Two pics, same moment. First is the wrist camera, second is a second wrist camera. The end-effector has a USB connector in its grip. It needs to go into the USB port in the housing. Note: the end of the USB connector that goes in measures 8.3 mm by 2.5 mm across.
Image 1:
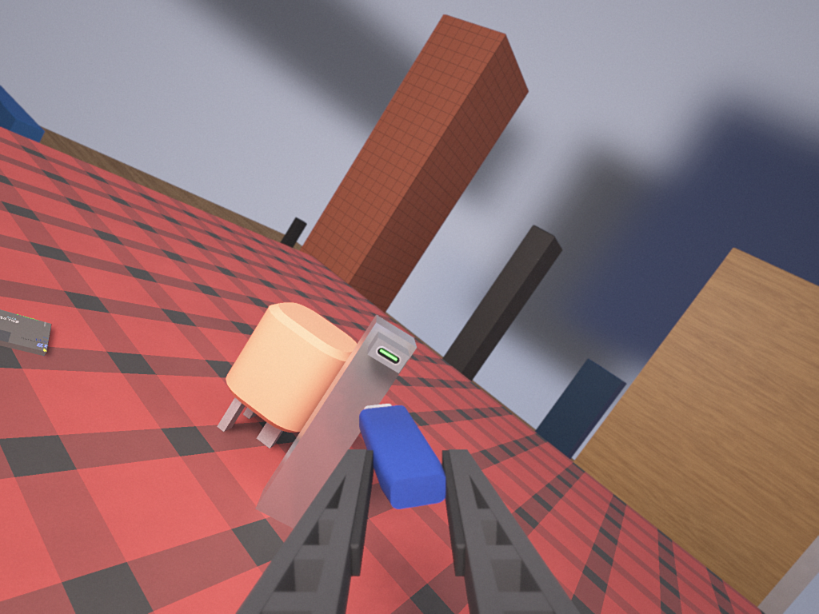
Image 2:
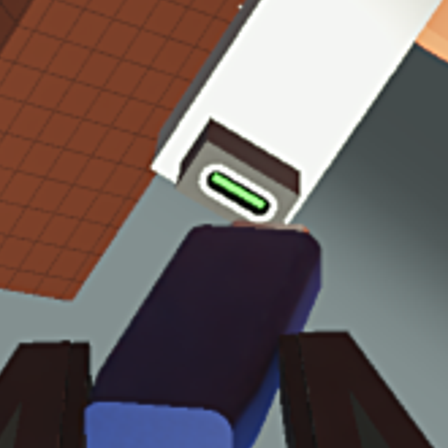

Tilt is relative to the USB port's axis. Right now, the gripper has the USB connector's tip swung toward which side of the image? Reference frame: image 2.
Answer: Right

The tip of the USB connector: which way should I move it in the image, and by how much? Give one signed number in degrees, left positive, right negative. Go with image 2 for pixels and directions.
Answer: 11°

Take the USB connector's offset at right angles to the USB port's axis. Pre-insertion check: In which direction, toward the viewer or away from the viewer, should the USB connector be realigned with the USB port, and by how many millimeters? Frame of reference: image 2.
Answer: Away from the viewer, 7 mm

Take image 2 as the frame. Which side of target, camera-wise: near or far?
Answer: Near.

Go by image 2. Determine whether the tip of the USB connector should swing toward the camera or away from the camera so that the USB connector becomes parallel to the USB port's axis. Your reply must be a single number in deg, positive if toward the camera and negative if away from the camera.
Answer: -1

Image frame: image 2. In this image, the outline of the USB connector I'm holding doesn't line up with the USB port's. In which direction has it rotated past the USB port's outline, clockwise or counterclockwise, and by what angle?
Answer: Counterclockwise, 33°.

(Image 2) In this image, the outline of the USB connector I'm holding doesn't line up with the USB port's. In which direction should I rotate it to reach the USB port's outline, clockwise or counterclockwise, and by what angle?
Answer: Clockwise, 33°.
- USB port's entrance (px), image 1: [388, 355]
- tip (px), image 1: [378, 408]
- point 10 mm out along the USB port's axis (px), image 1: [389, 364]
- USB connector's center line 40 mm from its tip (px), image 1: [415, 484]
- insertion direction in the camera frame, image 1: [-0.07, -0.19, 0.98]
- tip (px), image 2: [268, 232]
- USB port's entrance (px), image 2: [238, 193]
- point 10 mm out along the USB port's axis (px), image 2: [235, 225]
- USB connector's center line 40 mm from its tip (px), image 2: [165, 427]
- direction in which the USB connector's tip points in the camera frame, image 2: [0.17, -0.29, 0.94]
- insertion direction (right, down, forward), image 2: [-0.01, -0.30, 0.95]
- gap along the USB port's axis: 29 mm
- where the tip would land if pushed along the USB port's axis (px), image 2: [271, 136]
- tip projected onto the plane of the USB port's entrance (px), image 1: [377, 374]
